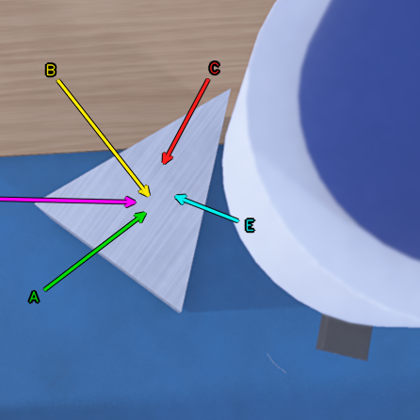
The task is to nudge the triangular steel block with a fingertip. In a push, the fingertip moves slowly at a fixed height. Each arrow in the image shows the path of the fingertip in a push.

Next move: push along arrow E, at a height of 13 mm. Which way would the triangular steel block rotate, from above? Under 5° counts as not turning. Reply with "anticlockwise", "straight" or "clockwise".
anticlockwise
